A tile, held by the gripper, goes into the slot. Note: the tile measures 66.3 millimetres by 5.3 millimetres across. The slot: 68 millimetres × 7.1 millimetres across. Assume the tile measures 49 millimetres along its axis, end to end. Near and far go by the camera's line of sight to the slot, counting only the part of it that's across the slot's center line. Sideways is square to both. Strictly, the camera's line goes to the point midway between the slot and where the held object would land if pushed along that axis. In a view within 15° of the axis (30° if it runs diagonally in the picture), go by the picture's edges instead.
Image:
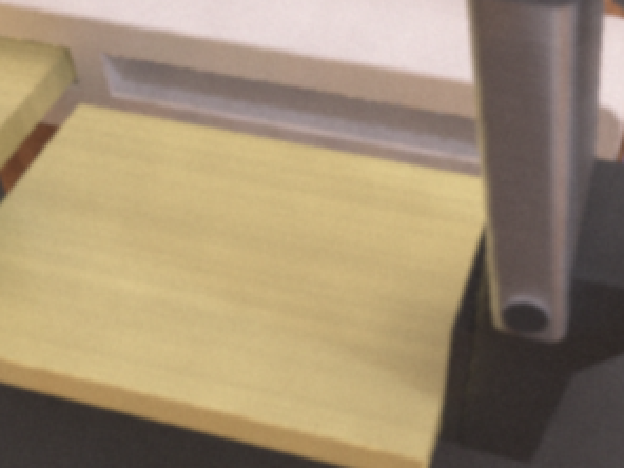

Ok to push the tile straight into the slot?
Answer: Yes. It's lined up and straight, so slide it straight in.

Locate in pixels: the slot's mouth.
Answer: (307, 111)

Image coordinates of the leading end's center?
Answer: (286, 155)

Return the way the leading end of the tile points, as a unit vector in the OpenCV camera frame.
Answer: [0.28, -0.75, 0.60]

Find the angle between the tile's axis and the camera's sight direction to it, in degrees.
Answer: 43

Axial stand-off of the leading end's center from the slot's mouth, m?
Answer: 0.0104 m

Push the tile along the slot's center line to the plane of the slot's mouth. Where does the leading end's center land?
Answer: (308, 114)
